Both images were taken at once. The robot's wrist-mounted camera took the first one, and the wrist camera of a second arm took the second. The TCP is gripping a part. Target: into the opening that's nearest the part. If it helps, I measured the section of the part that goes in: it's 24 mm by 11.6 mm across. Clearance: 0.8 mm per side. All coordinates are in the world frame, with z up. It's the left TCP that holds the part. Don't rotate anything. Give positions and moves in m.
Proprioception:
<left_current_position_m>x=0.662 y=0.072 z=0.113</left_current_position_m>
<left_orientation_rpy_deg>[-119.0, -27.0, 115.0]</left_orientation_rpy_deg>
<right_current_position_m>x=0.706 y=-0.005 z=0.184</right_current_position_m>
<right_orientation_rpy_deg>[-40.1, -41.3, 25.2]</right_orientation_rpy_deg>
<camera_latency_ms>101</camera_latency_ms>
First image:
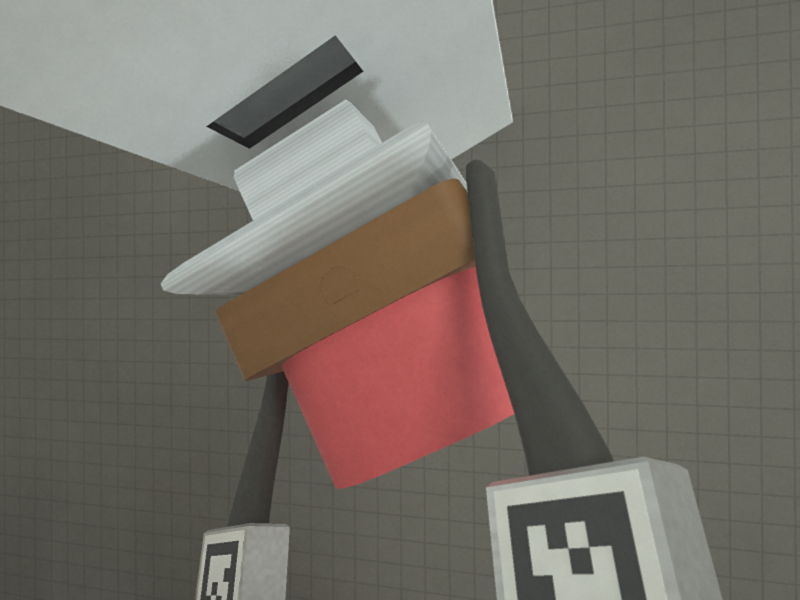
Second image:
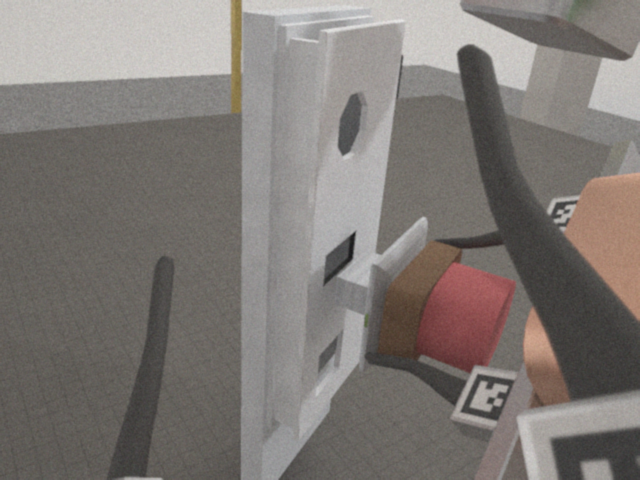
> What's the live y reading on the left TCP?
0.072 m
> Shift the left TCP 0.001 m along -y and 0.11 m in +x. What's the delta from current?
x=0.110 y=-0.001 z=0.000
